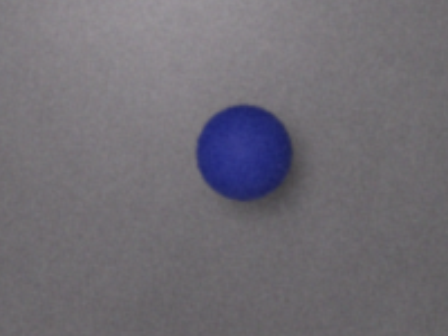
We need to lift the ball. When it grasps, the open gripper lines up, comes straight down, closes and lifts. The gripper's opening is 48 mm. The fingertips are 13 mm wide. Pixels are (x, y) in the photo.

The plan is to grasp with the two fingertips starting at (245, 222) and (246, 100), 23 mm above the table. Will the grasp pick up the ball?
Yes
